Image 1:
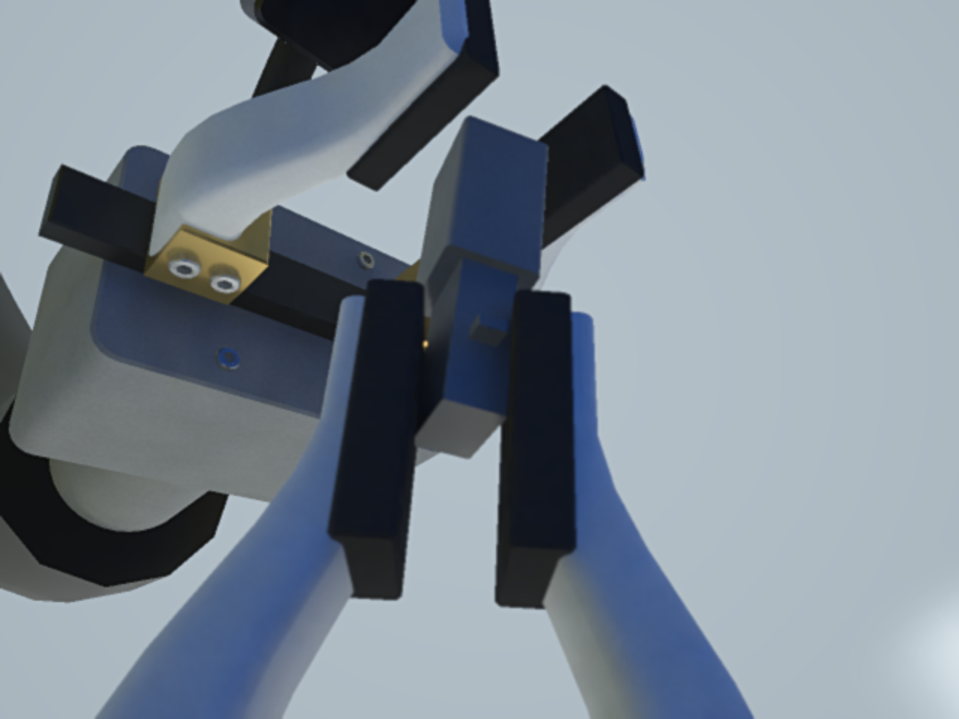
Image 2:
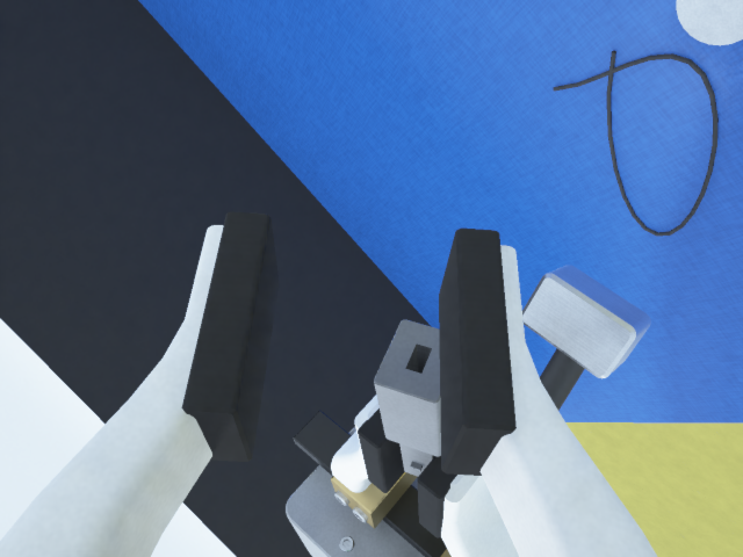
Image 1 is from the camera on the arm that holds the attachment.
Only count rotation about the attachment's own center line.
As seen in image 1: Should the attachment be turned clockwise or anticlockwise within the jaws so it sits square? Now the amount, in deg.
18.4° anticlockwise

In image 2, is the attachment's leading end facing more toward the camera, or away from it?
Toward

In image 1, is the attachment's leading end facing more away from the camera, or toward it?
Away
